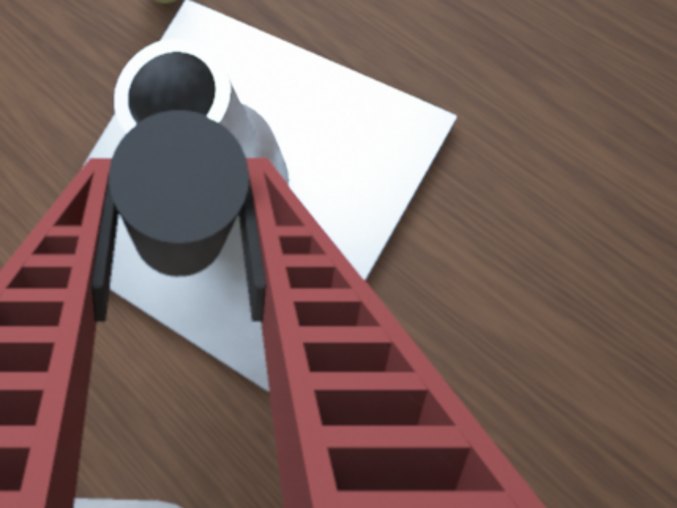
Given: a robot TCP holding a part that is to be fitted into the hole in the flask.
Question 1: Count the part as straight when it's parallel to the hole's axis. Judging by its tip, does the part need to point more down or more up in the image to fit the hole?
up
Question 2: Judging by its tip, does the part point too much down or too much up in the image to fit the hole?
down
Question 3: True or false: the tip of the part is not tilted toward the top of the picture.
True
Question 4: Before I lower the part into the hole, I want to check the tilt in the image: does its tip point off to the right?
No
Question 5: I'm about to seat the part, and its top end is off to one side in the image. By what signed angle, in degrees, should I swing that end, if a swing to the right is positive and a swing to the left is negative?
-15°
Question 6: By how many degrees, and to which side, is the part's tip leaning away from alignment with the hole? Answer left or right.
15 degrees, left
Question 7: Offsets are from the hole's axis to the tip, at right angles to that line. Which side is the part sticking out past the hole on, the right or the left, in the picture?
right
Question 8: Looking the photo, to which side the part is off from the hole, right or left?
Right
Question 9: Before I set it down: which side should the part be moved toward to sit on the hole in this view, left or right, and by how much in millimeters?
Left, 3.3 millimeters
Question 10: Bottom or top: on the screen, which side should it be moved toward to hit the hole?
top
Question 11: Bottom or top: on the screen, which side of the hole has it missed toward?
bottom
